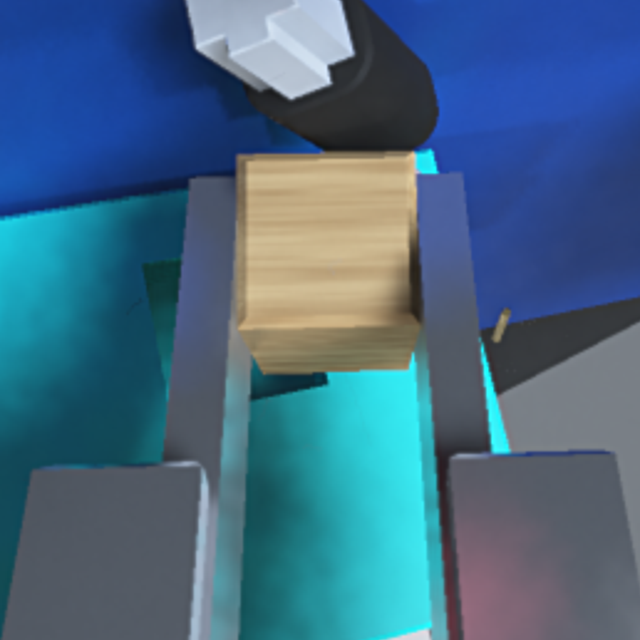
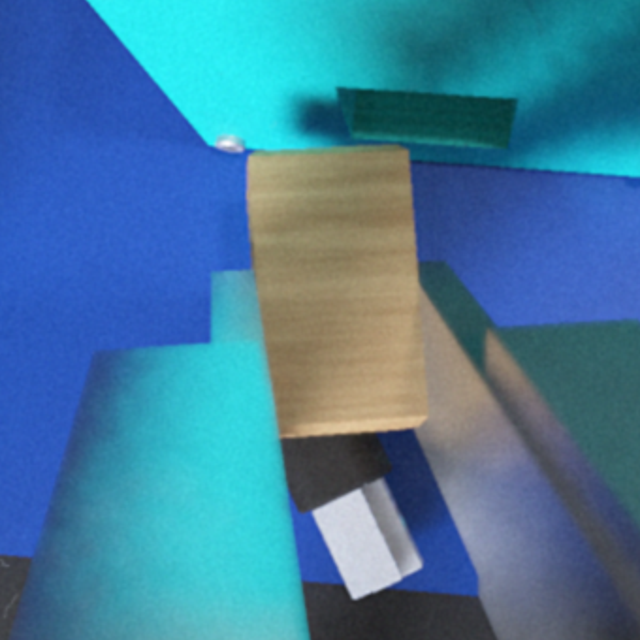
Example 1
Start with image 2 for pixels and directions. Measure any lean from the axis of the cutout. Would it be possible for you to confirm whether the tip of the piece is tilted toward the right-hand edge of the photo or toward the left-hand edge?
It is tilted toward the left-hand edge.
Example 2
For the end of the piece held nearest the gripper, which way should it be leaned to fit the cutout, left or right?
left
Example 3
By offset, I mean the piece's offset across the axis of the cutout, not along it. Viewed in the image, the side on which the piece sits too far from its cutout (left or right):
Left
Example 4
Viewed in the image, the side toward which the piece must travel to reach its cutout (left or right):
Right
